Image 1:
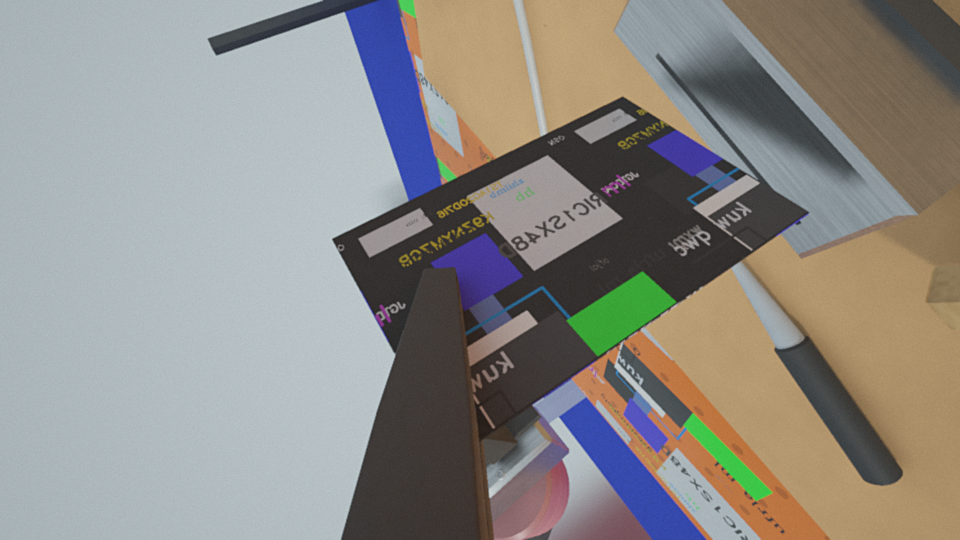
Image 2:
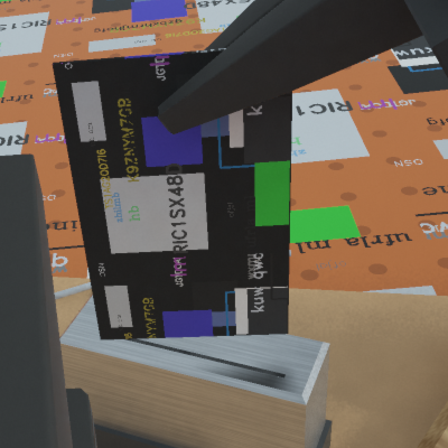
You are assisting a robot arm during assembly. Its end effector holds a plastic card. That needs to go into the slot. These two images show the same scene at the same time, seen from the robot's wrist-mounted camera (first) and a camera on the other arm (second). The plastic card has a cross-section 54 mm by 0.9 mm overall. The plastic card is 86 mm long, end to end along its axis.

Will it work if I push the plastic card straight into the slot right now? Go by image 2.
Not yet. Roll the plastic card 21° clockwise, as seen from its back end. Then push it straight in.
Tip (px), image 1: (702, 147)
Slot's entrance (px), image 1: (724, 134)
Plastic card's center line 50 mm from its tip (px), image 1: (535, 242)
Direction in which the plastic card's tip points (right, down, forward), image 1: [0.84, -0.48, 0.26]
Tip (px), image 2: (192, 336)
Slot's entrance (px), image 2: (194, 354)
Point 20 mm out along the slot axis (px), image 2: (190, 302)
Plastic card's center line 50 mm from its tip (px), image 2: (181, 189)
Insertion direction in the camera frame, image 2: [0.12, 0.78, 0.61]
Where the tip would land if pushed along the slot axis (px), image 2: (194, 354)
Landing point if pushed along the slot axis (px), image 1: (723, 135)
